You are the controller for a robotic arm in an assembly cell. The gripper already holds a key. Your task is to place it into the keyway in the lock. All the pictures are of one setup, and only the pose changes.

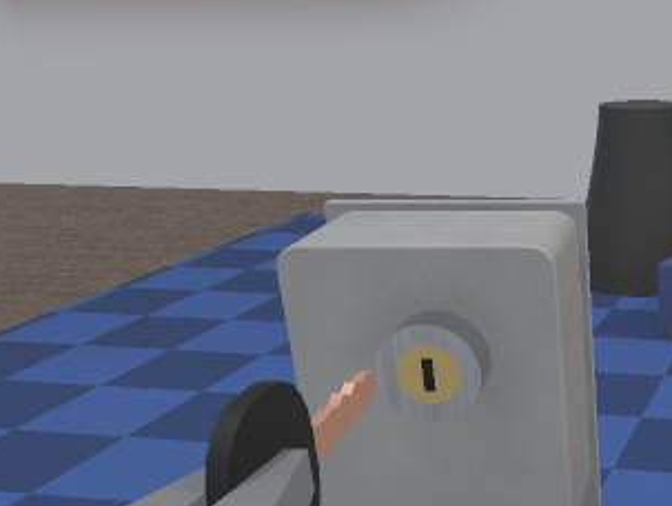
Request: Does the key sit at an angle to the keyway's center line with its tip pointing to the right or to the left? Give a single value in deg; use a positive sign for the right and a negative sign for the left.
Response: -0.1
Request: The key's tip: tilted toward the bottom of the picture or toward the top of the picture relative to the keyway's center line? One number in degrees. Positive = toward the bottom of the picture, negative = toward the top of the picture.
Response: 0.4
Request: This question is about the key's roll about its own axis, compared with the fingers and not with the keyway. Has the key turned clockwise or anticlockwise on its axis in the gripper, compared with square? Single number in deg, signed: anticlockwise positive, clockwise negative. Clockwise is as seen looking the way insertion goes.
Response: 0.0
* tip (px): [369, 376]
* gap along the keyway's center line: 32 mm

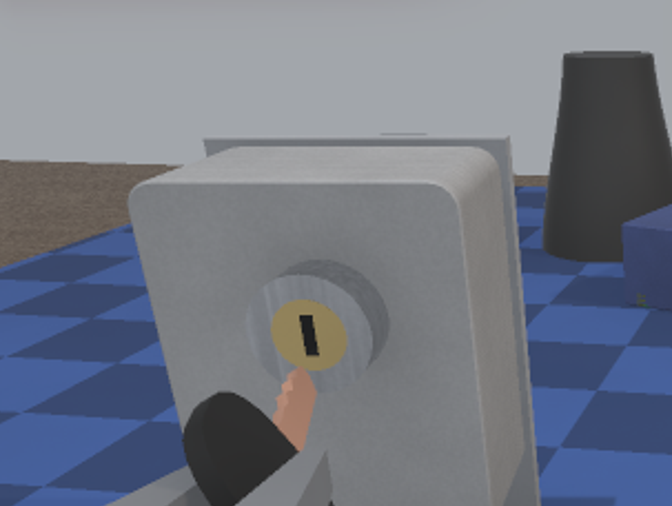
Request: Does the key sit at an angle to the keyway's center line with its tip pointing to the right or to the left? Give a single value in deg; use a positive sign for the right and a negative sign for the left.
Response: -15.0
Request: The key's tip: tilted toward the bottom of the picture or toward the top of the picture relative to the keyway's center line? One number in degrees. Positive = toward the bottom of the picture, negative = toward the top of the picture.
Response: -0.2
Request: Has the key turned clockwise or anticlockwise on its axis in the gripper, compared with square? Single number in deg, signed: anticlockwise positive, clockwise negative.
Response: 28.2
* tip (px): [300, 373]
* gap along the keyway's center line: 5 mm

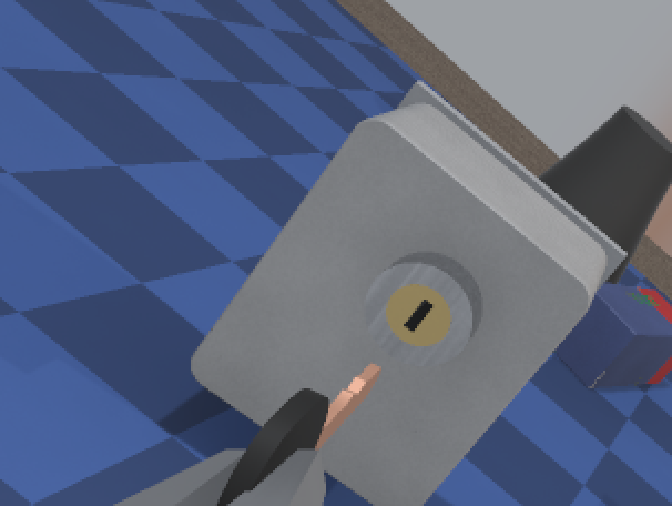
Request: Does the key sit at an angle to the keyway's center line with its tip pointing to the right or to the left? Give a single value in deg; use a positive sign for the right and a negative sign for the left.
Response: 2.6
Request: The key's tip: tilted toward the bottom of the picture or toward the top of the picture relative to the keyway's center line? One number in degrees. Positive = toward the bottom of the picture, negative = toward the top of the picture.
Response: -2.4
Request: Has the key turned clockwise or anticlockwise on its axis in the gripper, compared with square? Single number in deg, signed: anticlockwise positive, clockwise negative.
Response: -28.1
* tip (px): [374, 370]
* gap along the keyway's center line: 33 mm

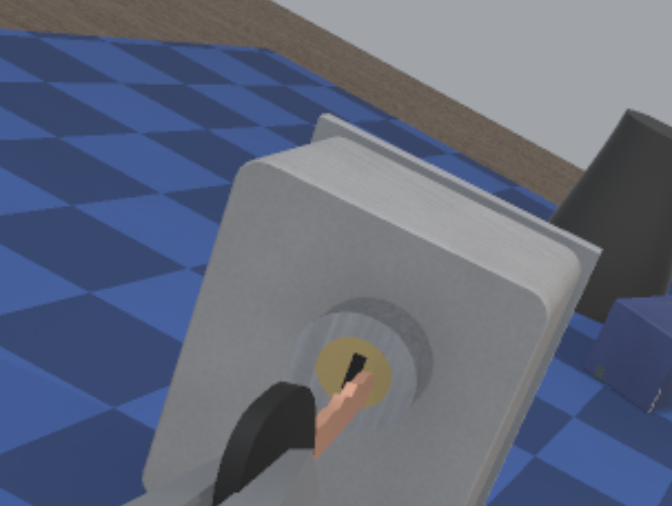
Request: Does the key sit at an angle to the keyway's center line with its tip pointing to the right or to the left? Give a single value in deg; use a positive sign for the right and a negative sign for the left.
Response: -1.7
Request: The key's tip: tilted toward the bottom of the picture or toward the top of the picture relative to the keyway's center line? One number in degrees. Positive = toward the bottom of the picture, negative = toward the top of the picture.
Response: -0.8
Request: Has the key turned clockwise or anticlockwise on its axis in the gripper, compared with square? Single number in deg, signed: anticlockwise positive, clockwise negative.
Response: -13.3
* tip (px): [368, 377]
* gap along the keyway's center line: 0 mm

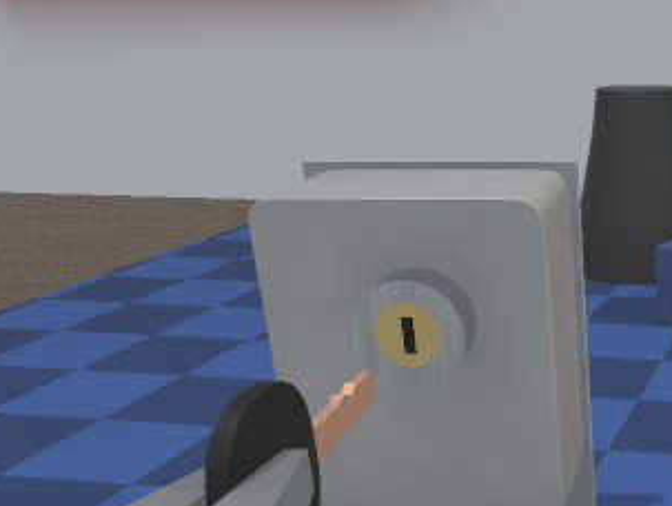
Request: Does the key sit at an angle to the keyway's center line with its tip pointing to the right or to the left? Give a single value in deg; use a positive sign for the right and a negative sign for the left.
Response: 0.0
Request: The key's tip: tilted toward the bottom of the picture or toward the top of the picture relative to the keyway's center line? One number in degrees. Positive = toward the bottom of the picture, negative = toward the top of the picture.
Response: 0.0
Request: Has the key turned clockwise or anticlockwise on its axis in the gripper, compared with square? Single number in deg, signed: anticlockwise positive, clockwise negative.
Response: 0.0
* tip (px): [369, 377]
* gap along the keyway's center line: 24 mm

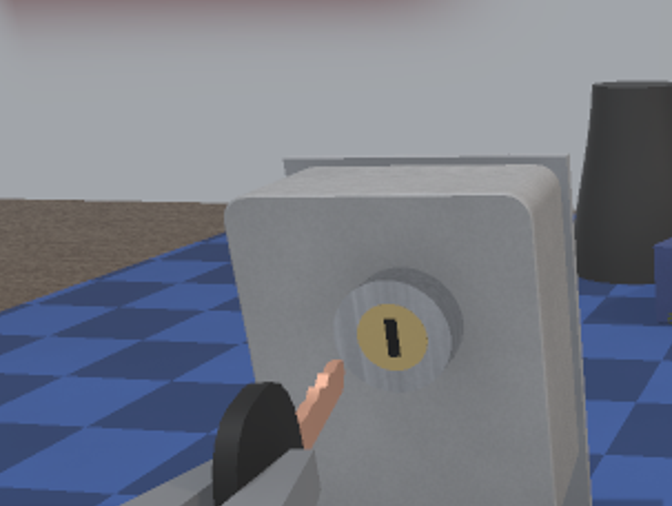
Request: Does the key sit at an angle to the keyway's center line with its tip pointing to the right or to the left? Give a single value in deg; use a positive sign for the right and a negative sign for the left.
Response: -6.2
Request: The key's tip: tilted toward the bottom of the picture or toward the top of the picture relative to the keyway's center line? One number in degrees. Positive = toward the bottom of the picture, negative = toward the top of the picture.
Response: -3.5
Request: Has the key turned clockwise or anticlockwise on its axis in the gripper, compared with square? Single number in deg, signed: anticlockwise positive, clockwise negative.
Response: -0.2
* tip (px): [338, 365]
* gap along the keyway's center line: 15 mm
